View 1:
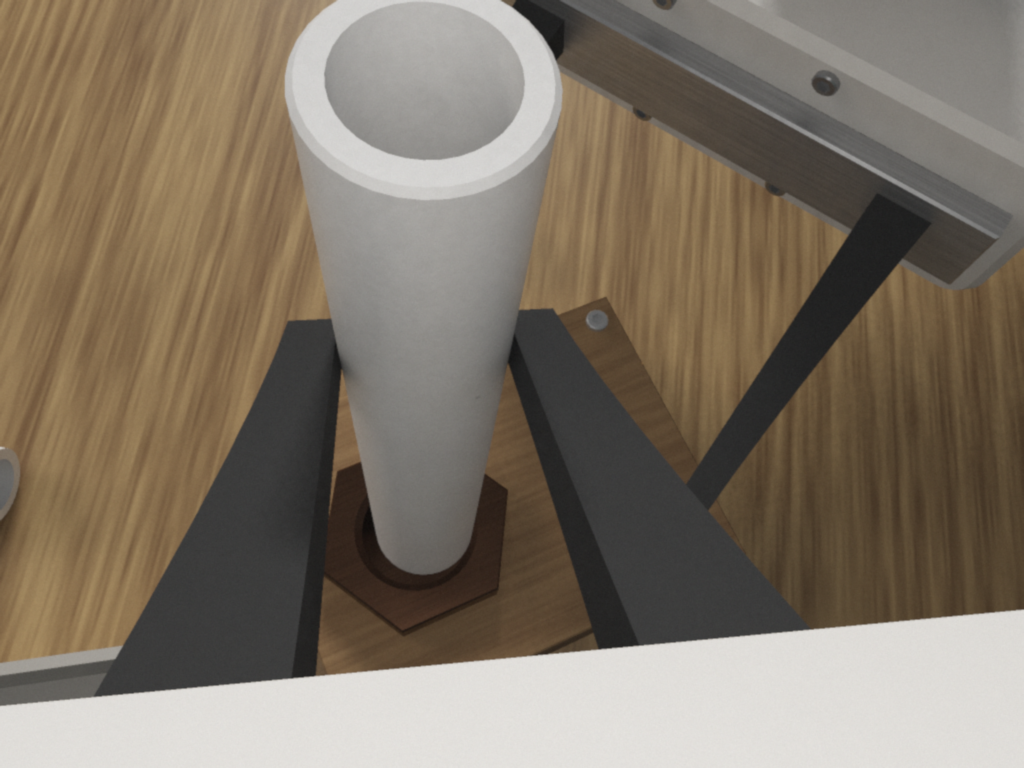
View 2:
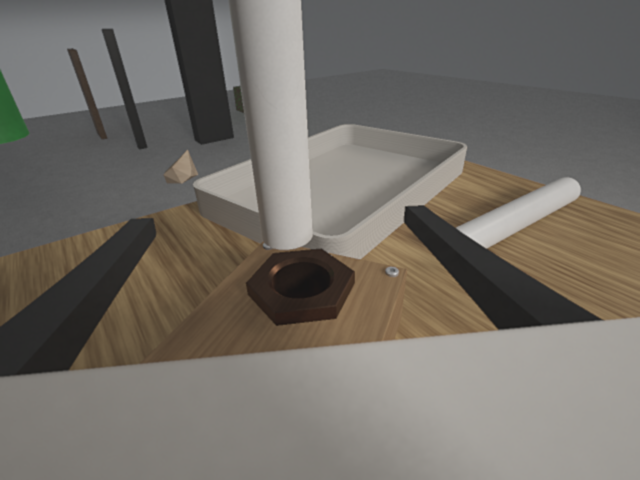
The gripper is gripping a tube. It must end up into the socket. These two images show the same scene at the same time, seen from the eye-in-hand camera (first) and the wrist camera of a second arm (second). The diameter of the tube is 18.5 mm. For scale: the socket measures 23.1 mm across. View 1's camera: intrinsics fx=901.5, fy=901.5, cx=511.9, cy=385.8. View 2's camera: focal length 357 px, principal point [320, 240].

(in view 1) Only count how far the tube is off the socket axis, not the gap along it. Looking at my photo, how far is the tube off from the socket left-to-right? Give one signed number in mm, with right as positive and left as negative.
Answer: +2 mm

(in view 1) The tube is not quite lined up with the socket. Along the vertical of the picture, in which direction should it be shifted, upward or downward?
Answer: Upward

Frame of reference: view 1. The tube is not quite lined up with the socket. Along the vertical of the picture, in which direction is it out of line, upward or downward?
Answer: Downward
